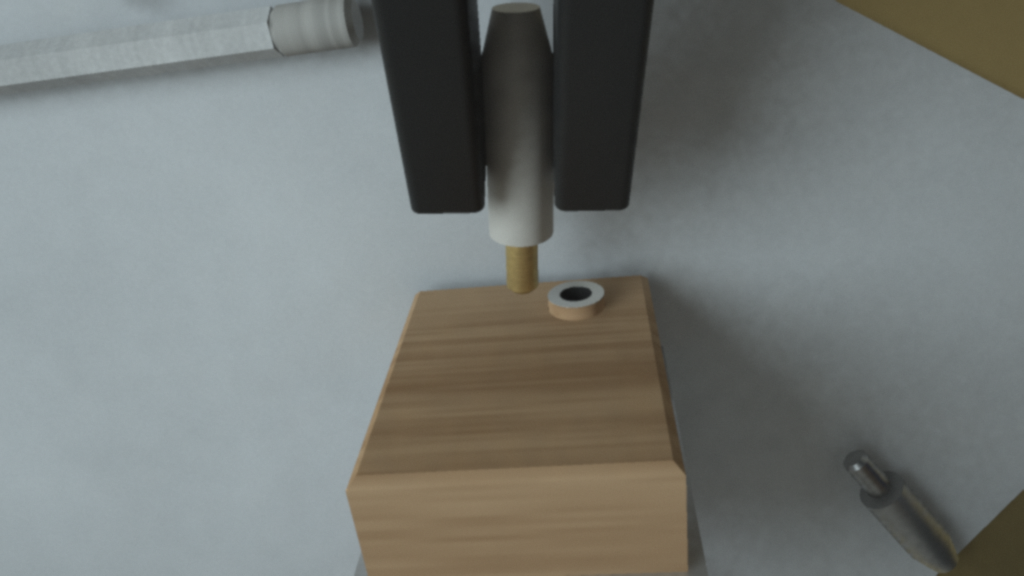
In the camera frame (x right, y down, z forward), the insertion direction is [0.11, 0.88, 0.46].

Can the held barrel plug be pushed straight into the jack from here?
Not yet. Tilt the held barrel plug's rear end 5 degrees left and 4 degrees farther from the camera, pivoting on its tip. Move the held barrel plug 9 mm right and 3 mm farther from the camera. Then guide it straight in.
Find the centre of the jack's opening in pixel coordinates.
(575, 293)
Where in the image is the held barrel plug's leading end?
(522, 288)
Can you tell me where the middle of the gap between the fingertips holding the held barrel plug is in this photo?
(519, 171)
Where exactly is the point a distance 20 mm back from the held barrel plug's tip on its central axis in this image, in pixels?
(520, 182)
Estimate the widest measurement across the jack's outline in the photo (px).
33
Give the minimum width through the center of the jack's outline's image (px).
15
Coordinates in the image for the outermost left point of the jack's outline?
(559, 295)
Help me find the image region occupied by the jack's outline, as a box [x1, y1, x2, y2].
[559, 286, 592, 301]
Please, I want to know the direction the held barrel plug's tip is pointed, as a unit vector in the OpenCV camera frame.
[0.03, 0.86, 0.51]
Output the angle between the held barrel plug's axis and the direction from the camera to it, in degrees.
59
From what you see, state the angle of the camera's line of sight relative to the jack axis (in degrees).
62
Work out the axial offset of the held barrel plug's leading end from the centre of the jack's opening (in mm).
4
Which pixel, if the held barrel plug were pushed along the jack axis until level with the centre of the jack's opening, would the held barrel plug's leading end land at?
(524, 306)
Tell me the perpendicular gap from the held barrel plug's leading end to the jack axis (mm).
10
